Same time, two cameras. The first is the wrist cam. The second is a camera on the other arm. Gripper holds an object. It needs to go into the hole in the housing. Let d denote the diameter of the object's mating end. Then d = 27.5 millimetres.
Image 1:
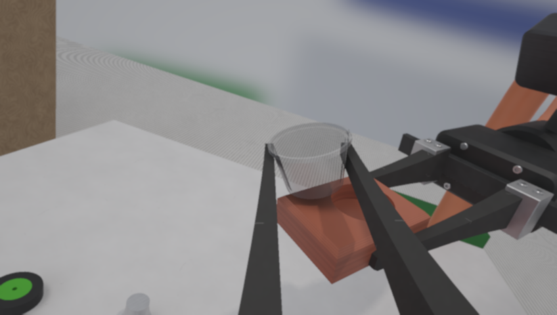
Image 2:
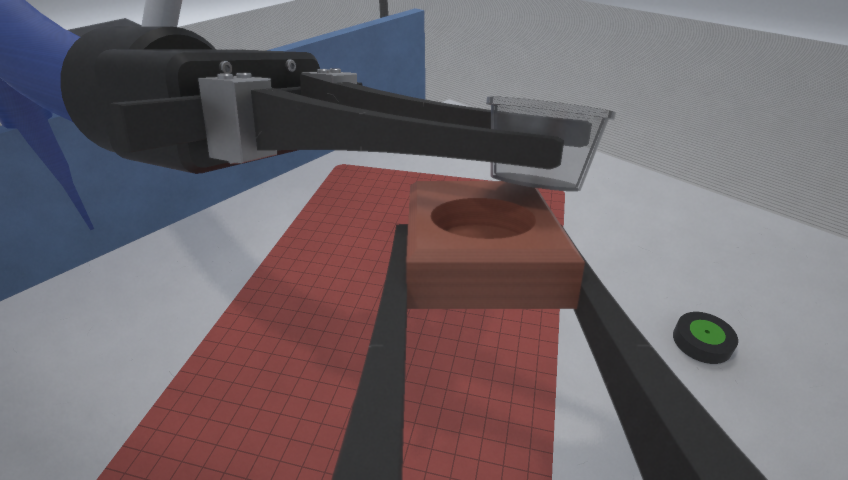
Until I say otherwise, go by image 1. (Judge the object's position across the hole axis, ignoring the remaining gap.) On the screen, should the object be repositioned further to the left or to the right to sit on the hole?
It should be repositioned further to the right.
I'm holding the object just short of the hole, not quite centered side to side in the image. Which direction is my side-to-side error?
Leftward.
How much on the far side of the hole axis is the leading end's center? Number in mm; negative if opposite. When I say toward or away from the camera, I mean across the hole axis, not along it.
+0.6
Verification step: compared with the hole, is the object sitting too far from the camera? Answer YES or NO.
YES
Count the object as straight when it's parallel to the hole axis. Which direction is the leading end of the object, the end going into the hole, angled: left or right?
right
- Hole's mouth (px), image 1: (362, 201)
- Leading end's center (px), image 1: (314, 182)
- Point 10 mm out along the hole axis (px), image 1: (367, 183)
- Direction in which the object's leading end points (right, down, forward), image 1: [0.16, 0.87, 0.47]
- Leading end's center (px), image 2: (534, 182)
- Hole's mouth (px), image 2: (482, 216)
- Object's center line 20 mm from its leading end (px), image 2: (547, 115)
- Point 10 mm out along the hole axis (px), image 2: (484, 182)
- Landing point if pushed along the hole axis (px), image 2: (533, 196)
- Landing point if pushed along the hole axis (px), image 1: (313, 190)
